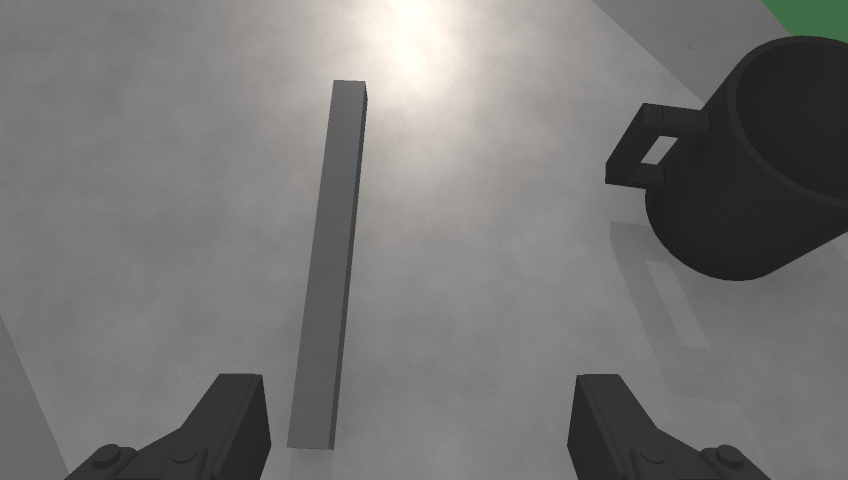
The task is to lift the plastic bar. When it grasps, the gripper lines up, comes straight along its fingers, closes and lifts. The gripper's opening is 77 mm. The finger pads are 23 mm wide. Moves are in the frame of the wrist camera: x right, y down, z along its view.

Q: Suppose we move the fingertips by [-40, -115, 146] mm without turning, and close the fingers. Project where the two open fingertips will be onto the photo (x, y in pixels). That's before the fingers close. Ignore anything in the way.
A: [271, 101] and [419, 102]

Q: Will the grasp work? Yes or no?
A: No

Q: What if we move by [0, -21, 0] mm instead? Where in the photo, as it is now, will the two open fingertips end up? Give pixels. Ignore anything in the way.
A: [267, 326] and [571, 327]
